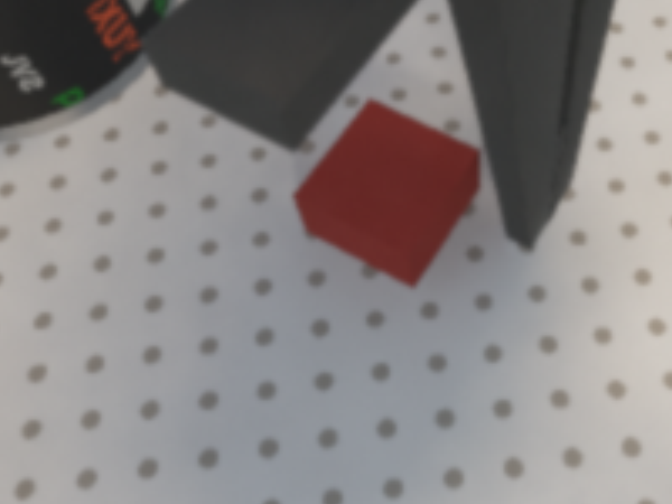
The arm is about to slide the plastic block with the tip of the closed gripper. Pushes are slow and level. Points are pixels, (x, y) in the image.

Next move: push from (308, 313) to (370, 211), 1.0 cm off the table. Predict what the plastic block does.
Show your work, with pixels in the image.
In the image, it goes mostly up.
The center of mass is at (391, 191). Projected to the push's height, it's at (389, 184).
The push's line passes through the center of mass.
Pushing up, through the center of mass, slides it with almost no turn.
Answer: It slides along with almost no turn.
